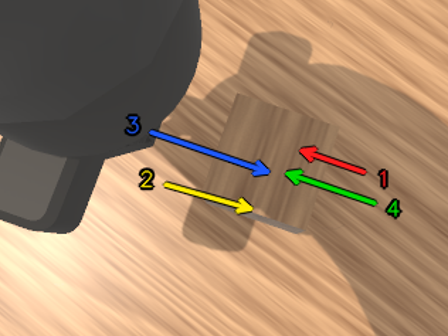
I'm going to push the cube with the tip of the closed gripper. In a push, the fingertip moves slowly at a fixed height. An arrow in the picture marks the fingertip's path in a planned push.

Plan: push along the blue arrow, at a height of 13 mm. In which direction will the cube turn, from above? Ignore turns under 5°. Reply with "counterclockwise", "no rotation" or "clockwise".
no rotation
